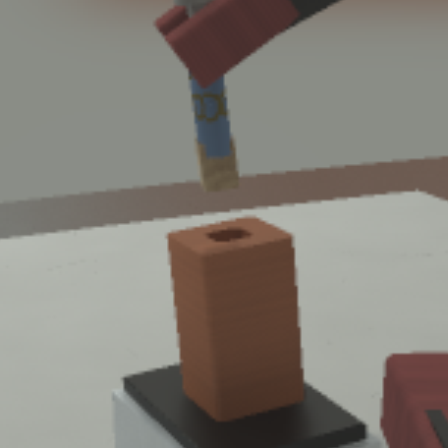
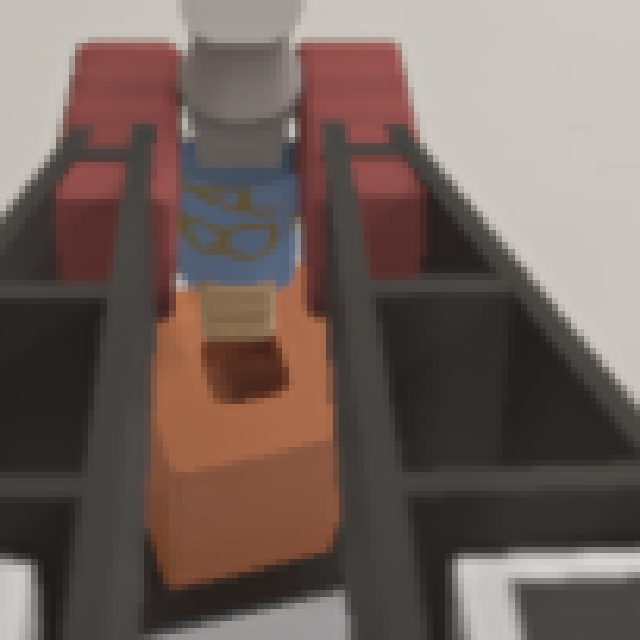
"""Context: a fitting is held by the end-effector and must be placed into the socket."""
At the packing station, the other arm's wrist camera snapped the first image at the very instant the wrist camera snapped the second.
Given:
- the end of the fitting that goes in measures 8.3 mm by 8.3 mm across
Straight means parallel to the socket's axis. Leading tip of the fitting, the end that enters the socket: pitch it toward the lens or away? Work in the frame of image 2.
Away
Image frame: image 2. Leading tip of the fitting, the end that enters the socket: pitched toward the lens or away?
Toward the lens
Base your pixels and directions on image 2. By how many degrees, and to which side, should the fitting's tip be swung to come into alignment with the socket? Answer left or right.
3 degrees, left
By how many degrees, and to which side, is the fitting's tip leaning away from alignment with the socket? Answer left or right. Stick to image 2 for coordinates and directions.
3 degrees, right
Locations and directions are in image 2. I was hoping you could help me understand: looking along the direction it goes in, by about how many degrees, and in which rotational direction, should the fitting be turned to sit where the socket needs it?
15° counterclockwise
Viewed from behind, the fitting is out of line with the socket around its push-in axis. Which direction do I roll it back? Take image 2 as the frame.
Counterclockwise
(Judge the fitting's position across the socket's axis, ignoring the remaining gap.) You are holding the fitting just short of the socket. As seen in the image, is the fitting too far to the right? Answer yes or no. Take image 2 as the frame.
No
